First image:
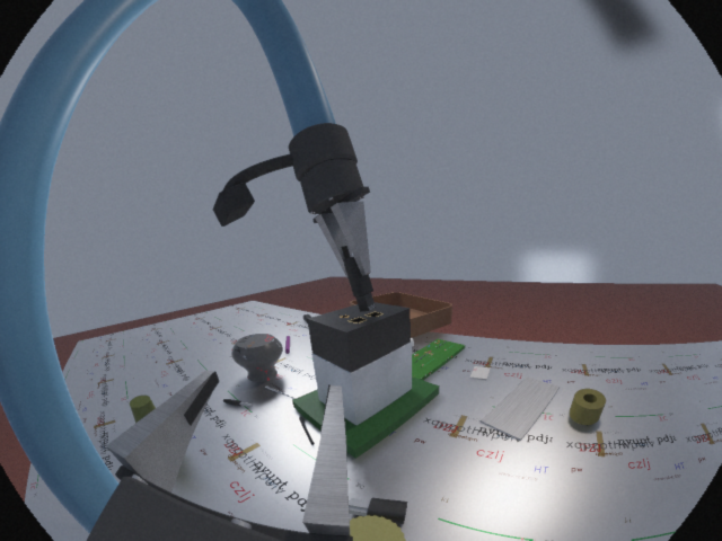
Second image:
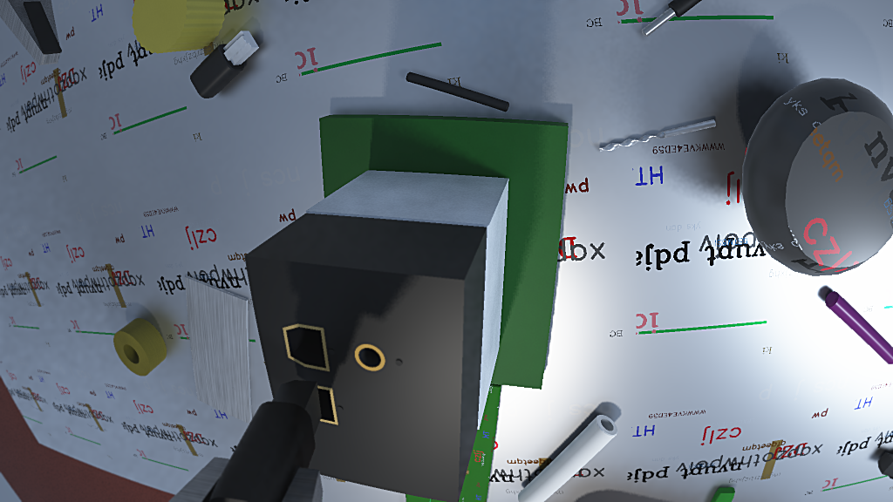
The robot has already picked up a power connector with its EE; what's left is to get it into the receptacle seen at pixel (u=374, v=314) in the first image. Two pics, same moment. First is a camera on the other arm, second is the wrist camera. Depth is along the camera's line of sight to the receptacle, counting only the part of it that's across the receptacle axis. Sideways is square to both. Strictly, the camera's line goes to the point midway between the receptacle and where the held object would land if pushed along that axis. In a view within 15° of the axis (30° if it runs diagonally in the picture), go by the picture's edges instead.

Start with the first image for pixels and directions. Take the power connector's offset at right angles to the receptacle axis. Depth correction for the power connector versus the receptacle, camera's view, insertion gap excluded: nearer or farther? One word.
farther

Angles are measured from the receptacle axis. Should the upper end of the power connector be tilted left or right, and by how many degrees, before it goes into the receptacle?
Right, 13 degrees

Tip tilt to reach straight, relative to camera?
5° away from the camera.

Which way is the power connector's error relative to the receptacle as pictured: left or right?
Left
